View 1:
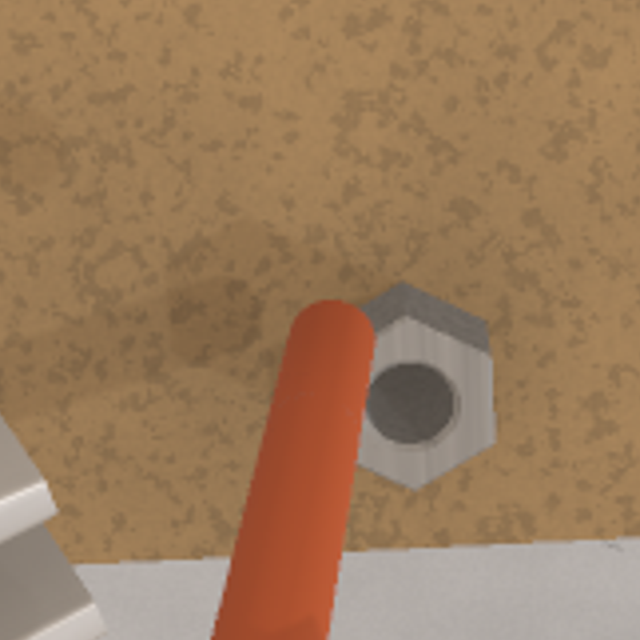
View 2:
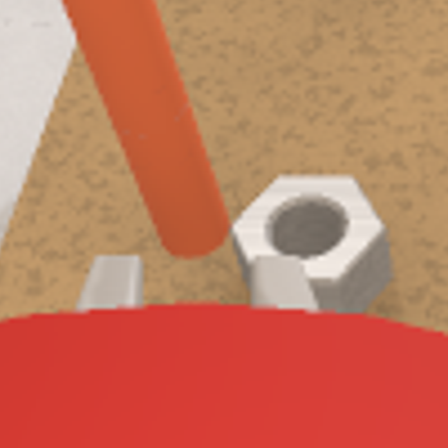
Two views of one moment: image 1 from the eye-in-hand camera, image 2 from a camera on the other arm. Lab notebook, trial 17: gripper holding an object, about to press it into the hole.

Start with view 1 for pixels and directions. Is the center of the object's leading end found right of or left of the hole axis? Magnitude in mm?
7 mm left
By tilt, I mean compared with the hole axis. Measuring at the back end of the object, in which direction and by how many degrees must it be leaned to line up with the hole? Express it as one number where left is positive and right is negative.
-4.7°
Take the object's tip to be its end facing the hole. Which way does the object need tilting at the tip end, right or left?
Left
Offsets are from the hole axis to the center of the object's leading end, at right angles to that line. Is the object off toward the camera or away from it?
toward
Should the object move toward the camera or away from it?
away
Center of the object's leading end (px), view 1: [332, 339]
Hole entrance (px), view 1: [409, 406]
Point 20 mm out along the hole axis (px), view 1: [417, 500]
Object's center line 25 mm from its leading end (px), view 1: [307, 456]
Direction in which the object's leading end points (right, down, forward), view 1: [0.12, -0.34, 0.93]
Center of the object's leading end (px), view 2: [194, 229]
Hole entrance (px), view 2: [306, 226]
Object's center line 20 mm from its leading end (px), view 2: [151, 113]
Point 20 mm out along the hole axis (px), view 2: [280, 105]
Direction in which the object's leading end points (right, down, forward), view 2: [0.22, 0.57, 0.79]
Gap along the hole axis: 7 mm
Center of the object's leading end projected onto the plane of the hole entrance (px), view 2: [207, 270]
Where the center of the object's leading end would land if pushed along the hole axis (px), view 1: [332, 309]
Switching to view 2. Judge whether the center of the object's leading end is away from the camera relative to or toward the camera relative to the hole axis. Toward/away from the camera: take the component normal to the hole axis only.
Toward
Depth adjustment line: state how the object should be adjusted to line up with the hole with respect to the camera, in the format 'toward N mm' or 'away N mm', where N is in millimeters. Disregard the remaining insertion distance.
away 3 mm
